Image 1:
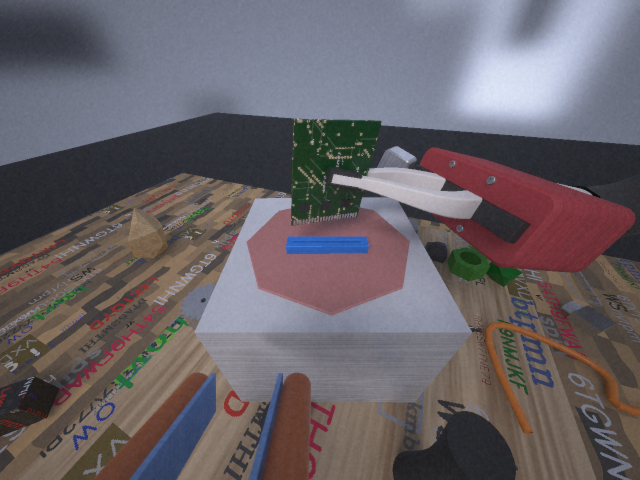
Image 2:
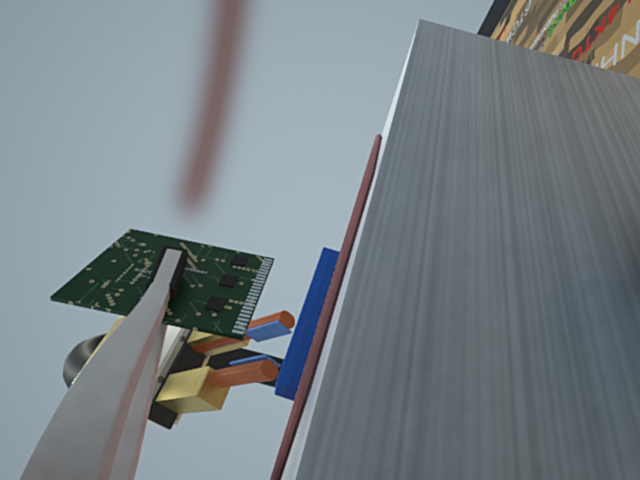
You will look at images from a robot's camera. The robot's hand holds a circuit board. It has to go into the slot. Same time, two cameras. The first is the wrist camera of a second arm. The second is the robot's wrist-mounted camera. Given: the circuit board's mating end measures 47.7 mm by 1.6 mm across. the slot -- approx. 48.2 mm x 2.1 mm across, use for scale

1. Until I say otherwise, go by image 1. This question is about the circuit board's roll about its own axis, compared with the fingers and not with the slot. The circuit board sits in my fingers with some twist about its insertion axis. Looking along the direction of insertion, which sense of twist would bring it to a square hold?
Clockwise
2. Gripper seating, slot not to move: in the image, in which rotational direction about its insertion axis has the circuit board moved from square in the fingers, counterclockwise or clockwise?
Counterclockwise
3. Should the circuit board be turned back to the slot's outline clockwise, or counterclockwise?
clockwise
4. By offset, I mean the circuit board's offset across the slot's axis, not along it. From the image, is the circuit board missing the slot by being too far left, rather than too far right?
Yes
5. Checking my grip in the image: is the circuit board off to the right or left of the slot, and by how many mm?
Left, 1 mm
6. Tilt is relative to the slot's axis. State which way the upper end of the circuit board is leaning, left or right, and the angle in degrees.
Right, 6 degrees
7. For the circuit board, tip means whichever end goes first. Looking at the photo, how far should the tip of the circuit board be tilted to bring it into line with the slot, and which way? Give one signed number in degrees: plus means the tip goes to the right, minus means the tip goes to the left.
6°
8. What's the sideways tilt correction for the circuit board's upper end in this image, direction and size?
Left, 6°
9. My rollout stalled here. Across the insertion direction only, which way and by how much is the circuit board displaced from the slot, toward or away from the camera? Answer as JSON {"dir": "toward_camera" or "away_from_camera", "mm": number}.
{"dir": "away_from_camera", "mm": 2}
